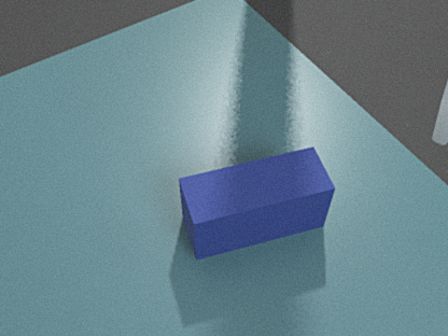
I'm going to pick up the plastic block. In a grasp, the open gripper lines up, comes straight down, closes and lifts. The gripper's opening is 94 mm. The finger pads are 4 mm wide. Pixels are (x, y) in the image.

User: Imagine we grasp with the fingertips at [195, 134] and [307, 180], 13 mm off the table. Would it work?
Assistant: No
